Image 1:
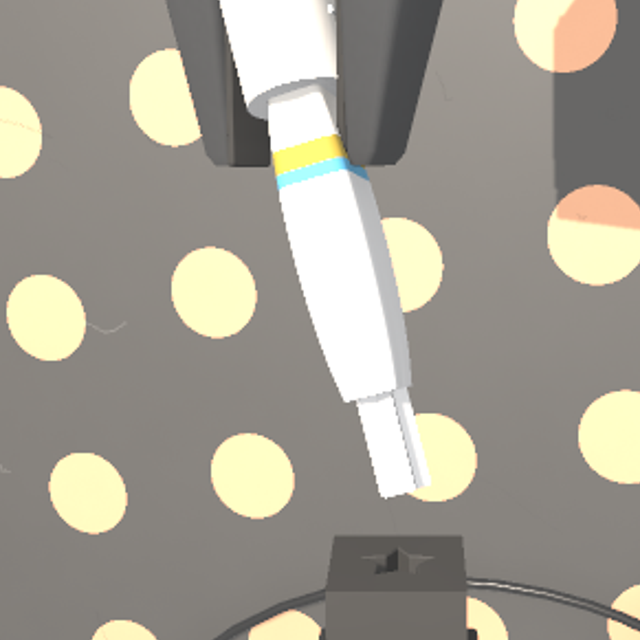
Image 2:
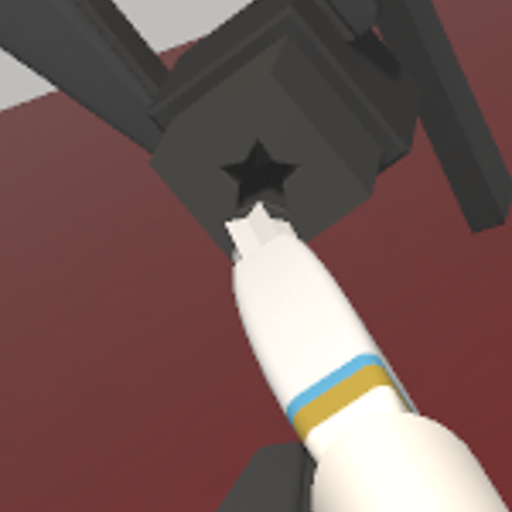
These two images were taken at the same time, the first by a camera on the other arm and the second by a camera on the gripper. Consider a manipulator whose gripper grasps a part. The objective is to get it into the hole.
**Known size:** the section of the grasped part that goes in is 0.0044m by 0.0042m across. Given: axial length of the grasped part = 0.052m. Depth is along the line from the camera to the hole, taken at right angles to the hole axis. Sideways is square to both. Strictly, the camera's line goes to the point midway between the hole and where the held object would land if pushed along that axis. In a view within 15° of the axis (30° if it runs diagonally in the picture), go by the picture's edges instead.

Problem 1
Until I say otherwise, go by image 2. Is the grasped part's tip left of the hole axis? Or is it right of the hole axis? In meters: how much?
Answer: Right, 0.0009 m

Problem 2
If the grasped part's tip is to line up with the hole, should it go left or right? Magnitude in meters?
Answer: Left, 0.0009 m

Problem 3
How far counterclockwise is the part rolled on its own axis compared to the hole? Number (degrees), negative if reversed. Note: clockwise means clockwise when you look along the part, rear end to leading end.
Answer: -10

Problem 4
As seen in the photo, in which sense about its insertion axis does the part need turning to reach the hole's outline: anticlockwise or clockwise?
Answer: anticlockwise

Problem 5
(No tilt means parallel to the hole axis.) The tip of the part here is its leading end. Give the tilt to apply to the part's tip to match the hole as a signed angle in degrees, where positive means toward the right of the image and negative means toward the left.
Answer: +21°

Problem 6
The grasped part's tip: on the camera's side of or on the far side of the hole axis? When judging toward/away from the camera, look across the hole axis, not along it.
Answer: Far side

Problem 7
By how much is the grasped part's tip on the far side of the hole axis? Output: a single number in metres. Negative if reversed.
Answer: 0.0013

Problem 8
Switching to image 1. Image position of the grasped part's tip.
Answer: (404, 491)

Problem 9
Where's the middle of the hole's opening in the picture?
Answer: (397, 561)

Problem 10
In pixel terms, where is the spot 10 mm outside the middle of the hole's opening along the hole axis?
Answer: (396, 444)

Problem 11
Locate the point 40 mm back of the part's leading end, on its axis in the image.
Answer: (282, 18)

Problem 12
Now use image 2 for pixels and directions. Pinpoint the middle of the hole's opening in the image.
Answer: (260, 179)

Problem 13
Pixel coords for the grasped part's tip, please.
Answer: (255, 231)

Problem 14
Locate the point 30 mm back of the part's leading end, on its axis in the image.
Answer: (386, 475)

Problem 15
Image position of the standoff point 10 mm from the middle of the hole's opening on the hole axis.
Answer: (238, 237)

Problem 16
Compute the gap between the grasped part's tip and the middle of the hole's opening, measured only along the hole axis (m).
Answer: 0.0055 m

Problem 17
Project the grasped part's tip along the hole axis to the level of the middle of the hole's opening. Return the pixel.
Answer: (266, 200)

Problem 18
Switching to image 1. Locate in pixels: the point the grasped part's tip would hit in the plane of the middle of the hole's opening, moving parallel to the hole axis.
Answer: (404, 554)
